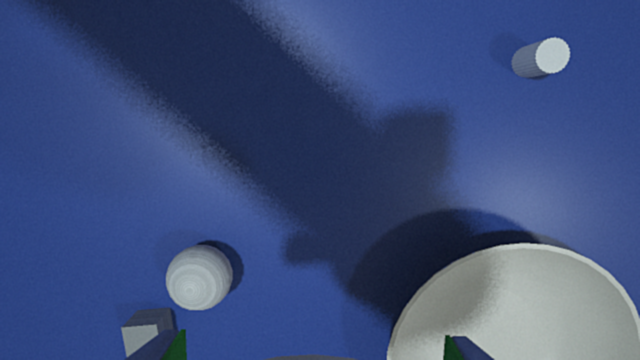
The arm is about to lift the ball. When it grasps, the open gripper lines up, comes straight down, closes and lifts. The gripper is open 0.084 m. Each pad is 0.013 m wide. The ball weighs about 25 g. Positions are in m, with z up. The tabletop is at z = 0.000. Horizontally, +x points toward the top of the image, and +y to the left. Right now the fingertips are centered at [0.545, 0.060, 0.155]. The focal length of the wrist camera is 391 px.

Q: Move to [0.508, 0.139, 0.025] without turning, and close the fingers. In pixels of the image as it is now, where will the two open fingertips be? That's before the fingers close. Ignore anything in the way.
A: [137, 283] and [262, 286]

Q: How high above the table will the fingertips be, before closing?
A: 0.025 m

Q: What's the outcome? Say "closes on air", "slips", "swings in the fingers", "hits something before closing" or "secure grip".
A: secure grip

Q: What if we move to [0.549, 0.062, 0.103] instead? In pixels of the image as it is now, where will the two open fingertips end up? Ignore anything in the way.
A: [221, 271] and [405, 275]

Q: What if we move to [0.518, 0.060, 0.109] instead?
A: [223, 341] and [409, 345]

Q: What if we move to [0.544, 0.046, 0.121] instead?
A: [249, 301] and [453, 306]

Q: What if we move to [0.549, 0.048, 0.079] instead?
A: [260, 252] and [422, 256]
